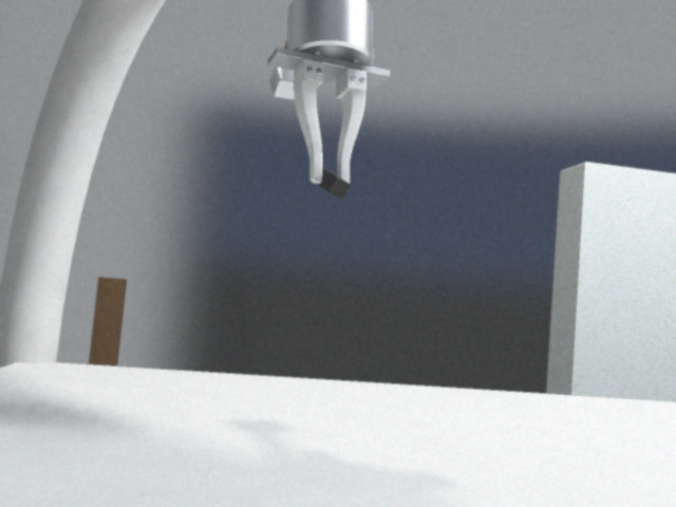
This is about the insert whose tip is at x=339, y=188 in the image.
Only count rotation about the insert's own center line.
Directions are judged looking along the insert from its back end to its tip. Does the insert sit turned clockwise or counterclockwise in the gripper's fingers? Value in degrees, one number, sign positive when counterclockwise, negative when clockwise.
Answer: 18
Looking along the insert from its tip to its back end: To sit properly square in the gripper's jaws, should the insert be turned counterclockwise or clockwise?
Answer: counterclockwise
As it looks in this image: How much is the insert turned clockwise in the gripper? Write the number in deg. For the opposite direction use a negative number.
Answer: 18
